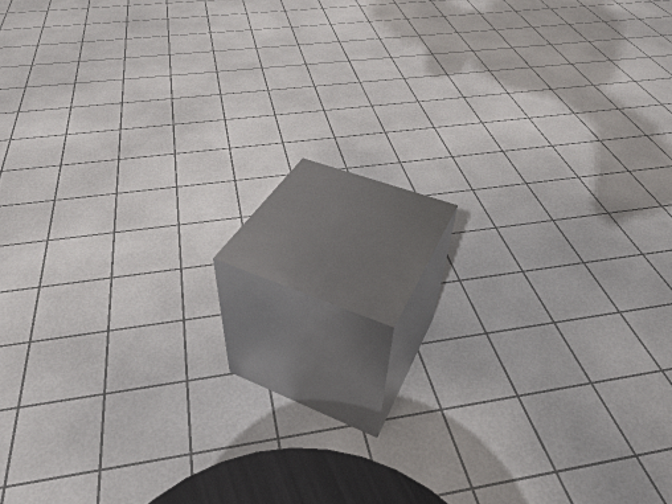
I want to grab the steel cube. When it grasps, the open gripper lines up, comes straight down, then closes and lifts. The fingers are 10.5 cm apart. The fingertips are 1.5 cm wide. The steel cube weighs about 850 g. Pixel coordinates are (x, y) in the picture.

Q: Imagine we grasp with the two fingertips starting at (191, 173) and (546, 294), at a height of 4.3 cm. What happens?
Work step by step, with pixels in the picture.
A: Way in: clear.
The fingers overlap it by 0.4 cm from their tips.
Width at the pads: 4.7 cm
Once gripped, the pads press on it head-on.
Weight: about 850 g
Center of mass: (338, 292), 0.7 cm horizontally from the middle of where it's gripped
The pads can hold that.
Answer: It's held firmly, and lifts cleanly.
